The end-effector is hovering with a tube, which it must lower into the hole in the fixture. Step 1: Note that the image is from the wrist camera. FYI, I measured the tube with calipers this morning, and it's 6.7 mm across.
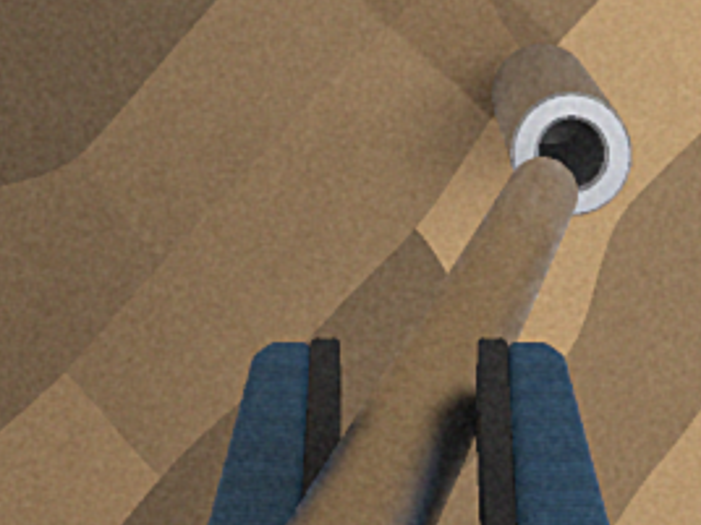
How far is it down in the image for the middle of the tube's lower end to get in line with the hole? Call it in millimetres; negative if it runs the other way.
-0.5
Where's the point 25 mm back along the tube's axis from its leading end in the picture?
(507, 259)
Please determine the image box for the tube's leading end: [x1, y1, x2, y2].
[507, 157, 578, 229]
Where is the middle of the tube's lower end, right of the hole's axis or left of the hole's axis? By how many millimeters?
4.3 mm left
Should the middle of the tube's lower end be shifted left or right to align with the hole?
right
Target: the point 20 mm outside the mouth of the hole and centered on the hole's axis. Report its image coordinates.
(591, 194)
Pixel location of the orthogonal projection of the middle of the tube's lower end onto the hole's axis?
(588, 187)
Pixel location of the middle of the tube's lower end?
(542, 193)
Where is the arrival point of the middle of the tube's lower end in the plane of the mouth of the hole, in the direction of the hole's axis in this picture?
(530, 159)
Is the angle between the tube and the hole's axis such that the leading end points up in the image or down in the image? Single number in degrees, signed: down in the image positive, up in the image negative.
-1
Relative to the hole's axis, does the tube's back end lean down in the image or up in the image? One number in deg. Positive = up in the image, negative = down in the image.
-1
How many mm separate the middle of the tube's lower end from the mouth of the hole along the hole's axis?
Can't tell exactly when looking along the axis: about 0 to 19 mm. A side view would help.
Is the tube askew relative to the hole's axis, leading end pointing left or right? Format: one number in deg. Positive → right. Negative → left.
11
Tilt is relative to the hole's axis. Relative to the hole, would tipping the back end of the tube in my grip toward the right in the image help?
Yes
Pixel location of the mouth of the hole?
(571, 154)
